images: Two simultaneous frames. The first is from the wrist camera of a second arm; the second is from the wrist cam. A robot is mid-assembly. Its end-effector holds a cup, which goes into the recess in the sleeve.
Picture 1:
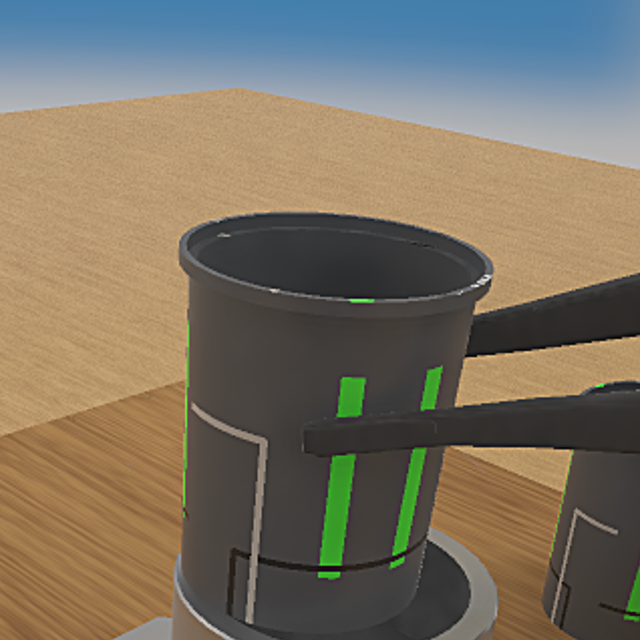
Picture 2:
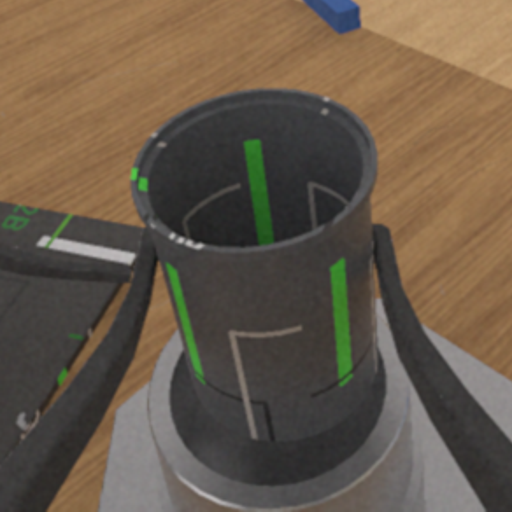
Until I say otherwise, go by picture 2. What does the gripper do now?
Shift the cup 2.2 mm to the left and 5.5 mm toward the viewer. Then slide it straight in.
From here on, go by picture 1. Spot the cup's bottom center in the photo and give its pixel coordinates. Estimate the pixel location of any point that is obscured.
(298, 567)
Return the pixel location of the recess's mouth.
(335, 575)
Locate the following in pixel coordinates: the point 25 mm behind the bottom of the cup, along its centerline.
(315, 424)
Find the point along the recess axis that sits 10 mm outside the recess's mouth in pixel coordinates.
(341, 520)
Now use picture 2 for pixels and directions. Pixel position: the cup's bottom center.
(283, 353)
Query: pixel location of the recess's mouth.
(277, 379)
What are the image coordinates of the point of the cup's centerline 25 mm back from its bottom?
(269, 265)
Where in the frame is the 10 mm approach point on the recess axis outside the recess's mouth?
(271, 345)
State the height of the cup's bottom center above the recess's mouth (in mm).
0.4 mm
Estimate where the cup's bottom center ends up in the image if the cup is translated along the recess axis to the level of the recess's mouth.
(284, 354)
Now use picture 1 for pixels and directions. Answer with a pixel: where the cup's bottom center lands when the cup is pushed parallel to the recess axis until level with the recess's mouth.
(298, 569)
